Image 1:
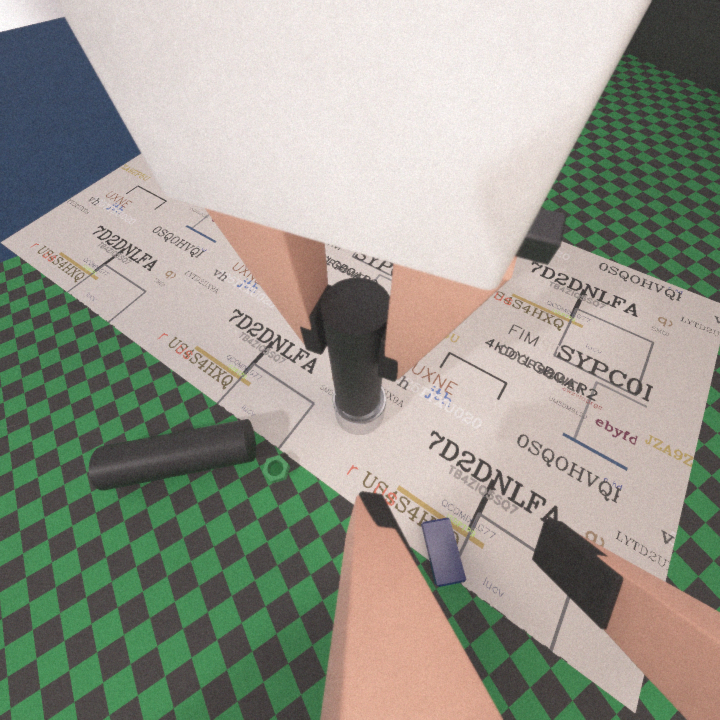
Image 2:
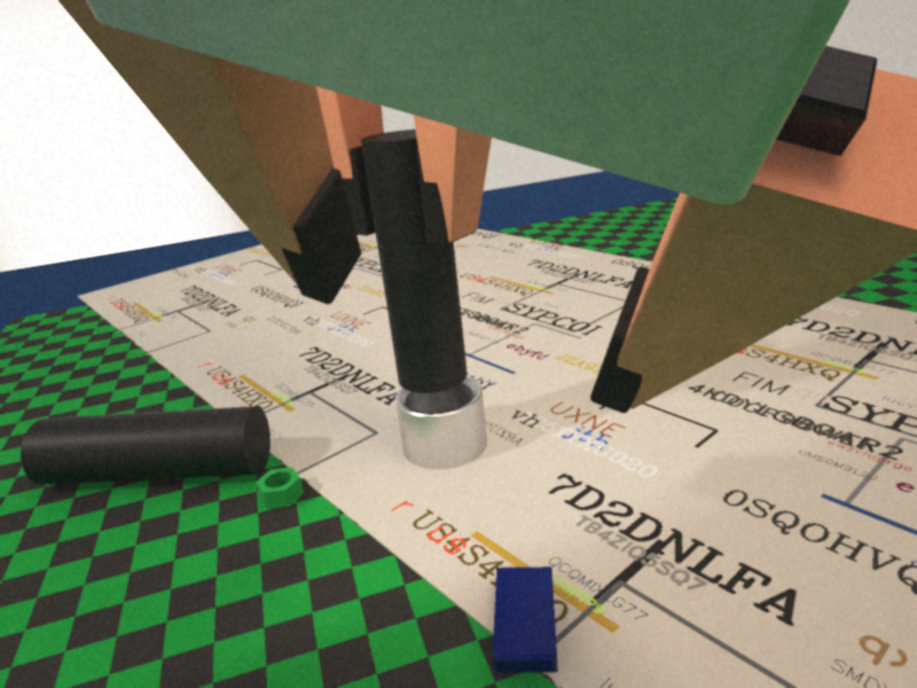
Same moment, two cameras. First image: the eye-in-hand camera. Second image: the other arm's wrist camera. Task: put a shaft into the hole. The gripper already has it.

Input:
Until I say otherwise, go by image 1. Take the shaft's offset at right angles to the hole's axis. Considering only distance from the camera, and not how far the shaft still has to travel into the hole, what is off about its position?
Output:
It is too close to the camera
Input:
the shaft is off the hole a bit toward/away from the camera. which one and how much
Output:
toward, 2 mm
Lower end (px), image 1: [357, 395]
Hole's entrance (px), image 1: [359, 397]
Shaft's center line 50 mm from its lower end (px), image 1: [357, 350]
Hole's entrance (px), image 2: [438, 392]
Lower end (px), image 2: [432, 376]
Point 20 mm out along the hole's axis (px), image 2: [432, 341]
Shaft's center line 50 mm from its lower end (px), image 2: [414, 236]
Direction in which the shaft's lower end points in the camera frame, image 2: [0.10, 0.90, 0.41]
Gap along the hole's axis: 7 mm
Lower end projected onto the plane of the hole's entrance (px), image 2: [435, 394]
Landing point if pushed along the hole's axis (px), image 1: [358, 400]
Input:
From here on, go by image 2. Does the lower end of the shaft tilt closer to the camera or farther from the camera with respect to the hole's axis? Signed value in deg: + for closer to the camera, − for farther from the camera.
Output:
0
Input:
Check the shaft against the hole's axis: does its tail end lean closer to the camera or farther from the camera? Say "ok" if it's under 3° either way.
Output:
ok
